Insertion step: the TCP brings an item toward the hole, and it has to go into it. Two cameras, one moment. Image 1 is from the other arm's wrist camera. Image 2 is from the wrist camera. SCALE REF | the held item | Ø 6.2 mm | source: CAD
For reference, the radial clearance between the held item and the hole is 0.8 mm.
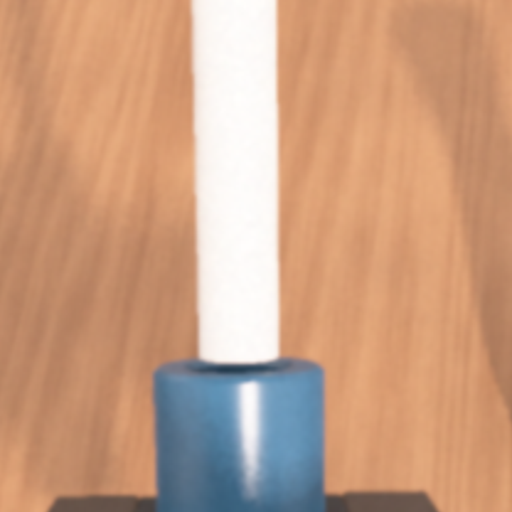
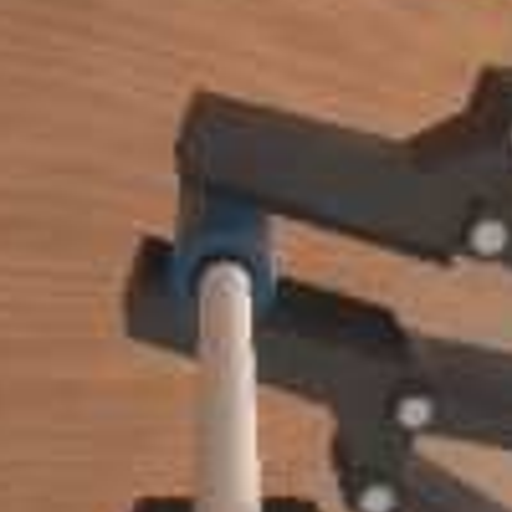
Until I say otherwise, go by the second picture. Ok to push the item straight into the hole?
Yes. It's lined up and straight, so push it straight in.
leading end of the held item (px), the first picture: (238, 356)
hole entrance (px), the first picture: (238, 365)
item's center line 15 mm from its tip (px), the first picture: (236, 160)
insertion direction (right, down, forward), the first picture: [0.02, 0.98, 0.20]
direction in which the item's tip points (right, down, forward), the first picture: [0.02, 0.98, 0.20]
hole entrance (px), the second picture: (222, 282)
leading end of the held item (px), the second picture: (224, 285)
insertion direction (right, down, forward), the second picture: [-0.01, -0.33, 0.94]
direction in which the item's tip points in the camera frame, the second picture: [-0.02, -0.33, 0.94]
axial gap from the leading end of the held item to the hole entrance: 1 mm
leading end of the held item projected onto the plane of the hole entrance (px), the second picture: (224, 283)
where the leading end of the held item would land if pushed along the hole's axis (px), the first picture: (239, 366)
